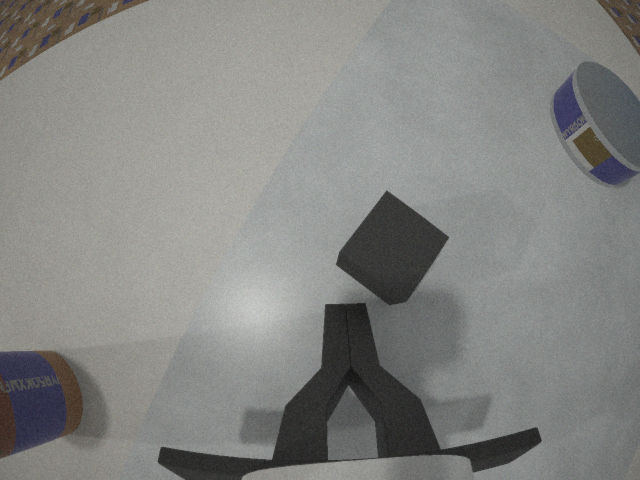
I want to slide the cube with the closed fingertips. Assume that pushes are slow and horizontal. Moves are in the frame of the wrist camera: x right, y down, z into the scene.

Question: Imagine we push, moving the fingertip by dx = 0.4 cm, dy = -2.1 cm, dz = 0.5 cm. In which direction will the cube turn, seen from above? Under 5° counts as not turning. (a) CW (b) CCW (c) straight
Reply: a

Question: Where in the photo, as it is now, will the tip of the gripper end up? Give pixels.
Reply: (353, 264)

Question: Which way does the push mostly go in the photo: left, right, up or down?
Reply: up

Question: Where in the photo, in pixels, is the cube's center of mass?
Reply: (388, 252)

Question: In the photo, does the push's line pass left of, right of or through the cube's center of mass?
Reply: Left of it

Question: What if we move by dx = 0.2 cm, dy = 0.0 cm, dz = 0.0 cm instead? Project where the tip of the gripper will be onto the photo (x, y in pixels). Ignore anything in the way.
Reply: (349, 315)

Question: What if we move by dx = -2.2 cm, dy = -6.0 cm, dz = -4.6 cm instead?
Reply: (280, 142)
